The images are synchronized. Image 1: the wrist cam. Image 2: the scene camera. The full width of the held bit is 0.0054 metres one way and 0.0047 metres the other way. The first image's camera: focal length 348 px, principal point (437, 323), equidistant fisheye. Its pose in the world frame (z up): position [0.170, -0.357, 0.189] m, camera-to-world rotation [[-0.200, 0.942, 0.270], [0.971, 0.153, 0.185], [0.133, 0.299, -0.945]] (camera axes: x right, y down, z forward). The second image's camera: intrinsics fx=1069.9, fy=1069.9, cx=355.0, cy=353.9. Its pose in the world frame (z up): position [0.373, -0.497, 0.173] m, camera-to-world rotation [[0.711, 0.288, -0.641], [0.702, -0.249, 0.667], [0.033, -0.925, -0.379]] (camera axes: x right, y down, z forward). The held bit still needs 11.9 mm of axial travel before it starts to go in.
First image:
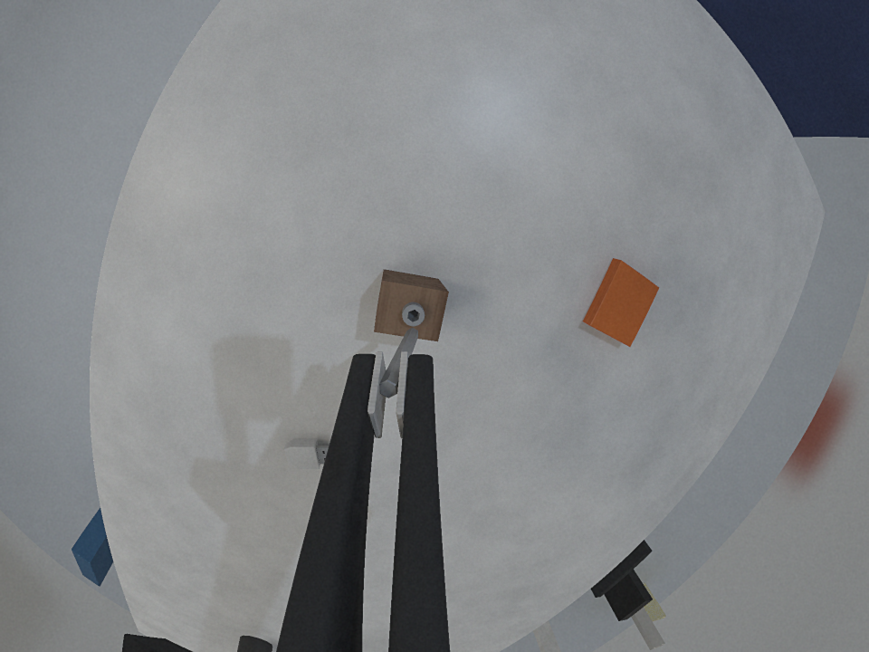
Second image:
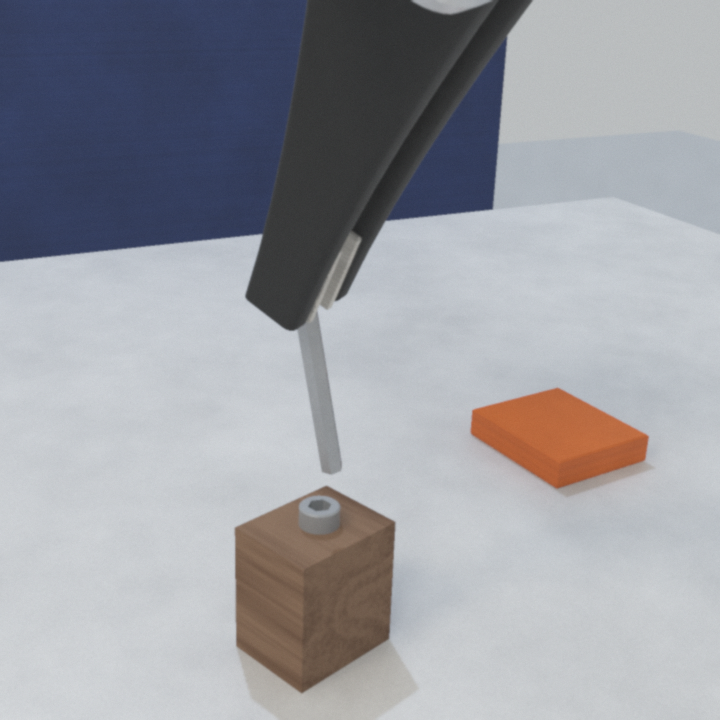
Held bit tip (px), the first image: (412, 333)
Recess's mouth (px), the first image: (413, 315)
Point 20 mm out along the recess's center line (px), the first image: (417, 329)
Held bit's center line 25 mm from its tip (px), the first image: (404, 352)
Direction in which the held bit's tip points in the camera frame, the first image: [0.05, -0.23, 0.97]
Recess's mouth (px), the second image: (319, 505)
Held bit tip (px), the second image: (332, 469)
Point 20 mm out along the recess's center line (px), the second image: (321, 431)
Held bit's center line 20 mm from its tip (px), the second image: (320, 396)
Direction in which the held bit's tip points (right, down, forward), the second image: [0.13, 0.87, 0.48]
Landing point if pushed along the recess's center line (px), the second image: (330, 512)
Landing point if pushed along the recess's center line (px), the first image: (410, 324)

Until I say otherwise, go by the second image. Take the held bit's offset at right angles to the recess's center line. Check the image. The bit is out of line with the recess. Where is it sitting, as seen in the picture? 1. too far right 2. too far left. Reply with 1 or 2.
1

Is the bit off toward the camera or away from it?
toward

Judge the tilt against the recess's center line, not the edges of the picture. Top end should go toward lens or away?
away

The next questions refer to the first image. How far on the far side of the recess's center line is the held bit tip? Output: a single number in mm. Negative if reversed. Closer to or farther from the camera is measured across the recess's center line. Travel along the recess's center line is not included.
+3.9

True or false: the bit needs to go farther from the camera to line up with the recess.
False

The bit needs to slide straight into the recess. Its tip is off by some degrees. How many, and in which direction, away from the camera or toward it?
6.1 degrees, away from the camera.
